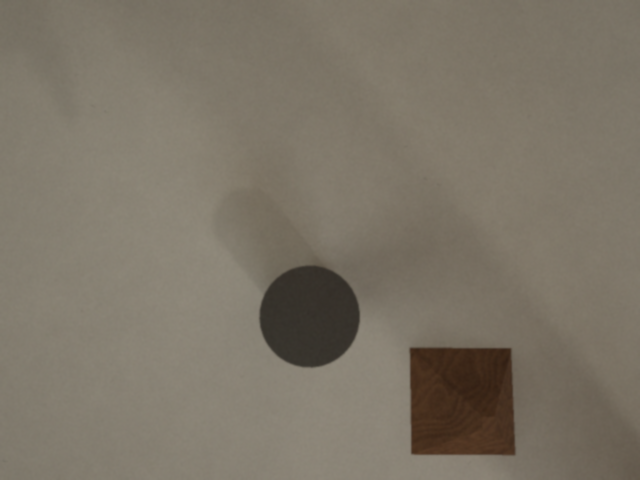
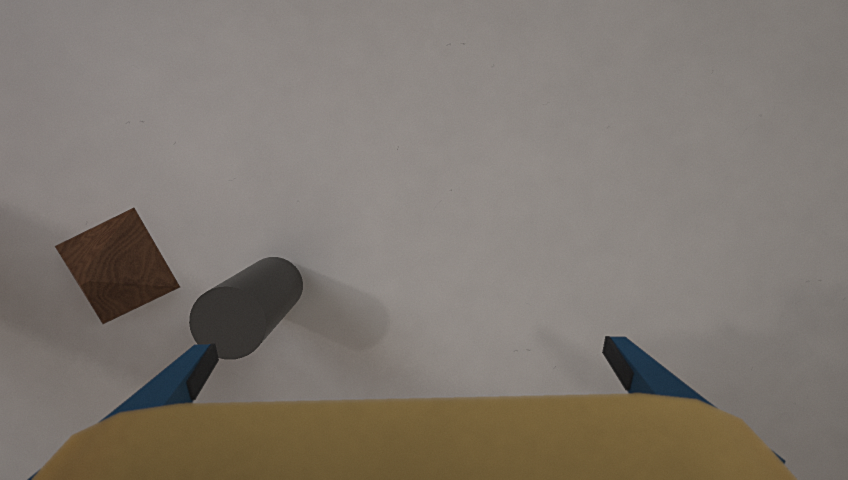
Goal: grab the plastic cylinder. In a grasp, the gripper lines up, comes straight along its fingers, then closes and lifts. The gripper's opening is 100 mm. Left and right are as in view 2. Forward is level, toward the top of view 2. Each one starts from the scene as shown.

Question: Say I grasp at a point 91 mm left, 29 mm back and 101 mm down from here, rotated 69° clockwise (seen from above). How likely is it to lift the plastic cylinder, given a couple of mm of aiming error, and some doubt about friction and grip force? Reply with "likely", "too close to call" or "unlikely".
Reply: likely

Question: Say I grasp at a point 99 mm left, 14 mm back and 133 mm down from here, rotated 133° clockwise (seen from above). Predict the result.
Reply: It slips out as the fingers close.

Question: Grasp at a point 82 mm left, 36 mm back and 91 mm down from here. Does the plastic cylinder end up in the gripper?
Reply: No.

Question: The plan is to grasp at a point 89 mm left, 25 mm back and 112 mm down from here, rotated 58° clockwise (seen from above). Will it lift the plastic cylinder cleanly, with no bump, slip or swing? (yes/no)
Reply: yes

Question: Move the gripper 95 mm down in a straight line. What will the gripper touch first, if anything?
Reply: Nothing

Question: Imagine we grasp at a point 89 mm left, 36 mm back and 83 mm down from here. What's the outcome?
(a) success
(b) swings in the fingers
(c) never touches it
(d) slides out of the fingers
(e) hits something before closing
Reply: c

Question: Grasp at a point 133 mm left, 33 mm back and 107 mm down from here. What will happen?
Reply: A finger hits the plastic cylinder on the way in.

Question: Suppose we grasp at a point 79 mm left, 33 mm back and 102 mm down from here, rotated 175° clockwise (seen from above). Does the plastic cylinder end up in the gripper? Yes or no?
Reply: Yes

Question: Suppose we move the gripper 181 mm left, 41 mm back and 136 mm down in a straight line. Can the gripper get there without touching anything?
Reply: No.

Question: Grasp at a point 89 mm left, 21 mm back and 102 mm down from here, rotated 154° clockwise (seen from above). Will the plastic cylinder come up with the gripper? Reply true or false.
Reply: true

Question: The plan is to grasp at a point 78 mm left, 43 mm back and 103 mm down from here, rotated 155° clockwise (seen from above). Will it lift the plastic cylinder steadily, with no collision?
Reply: No.
